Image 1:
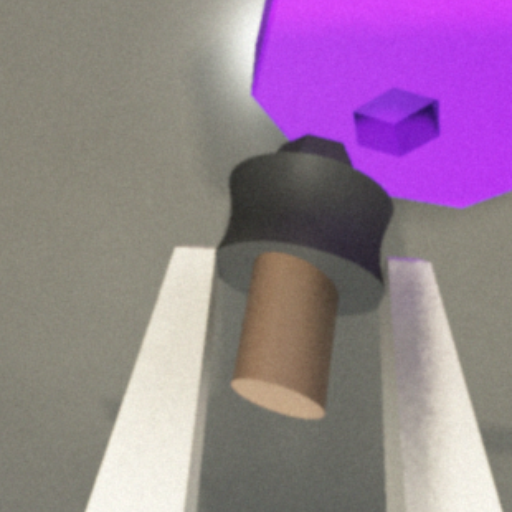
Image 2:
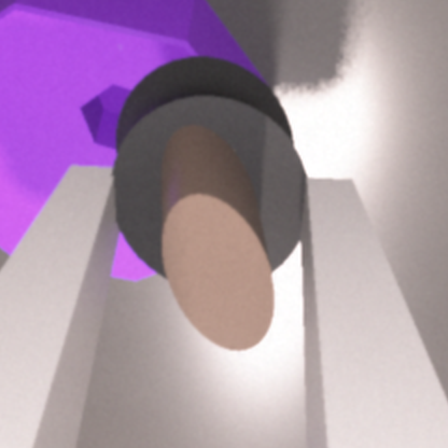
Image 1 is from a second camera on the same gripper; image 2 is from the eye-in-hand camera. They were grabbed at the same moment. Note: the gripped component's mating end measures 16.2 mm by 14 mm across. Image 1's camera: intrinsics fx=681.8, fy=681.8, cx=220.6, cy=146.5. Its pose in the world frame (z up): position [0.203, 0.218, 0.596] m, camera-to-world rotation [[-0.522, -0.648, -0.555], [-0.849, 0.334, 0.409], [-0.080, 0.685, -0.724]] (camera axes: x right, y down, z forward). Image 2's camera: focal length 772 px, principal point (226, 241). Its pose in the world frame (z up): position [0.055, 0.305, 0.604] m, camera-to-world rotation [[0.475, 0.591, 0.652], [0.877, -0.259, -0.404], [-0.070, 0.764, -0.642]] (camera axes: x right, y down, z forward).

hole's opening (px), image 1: (396, 123)
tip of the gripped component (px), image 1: (317, 152)
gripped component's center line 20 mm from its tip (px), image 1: (301, 256)
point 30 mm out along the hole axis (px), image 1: (418, 259)
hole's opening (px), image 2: (126, 122)
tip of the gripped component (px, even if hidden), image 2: (203, 127)
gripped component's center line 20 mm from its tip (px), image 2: (210, 186)
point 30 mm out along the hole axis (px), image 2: (96, 254)
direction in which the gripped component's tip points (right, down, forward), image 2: [-0.07, -0.55, 0.83]
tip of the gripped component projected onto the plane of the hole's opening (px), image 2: (205, 111)
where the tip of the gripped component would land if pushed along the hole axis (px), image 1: (316, 136)
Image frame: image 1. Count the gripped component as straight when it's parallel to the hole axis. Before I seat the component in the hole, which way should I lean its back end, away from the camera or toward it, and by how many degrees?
Toward the camera, by 15 degrees.
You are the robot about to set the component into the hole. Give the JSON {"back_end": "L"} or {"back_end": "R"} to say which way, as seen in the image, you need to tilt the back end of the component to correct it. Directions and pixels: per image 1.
{"back_end": "R"}
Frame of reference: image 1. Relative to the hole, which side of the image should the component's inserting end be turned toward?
Left
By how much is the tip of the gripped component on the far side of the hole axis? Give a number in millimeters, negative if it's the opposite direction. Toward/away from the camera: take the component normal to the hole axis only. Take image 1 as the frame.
1.2
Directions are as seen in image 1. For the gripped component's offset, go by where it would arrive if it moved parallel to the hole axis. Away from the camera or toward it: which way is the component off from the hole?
away
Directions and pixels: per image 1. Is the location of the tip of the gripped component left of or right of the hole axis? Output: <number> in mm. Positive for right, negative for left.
-14.3
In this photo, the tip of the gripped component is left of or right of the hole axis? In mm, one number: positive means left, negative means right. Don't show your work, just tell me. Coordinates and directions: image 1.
14.3
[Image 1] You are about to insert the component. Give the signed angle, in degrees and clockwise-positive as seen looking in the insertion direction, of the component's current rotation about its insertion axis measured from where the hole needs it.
-6°
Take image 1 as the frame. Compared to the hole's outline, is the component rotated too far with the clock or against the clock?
against
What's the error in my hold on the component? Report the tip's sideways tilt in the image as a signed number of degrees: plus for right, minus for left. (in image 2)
-5°
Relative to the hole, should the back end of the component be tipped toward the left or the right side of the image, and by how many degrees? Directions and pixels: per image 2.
Toward the left side, 5 degrees
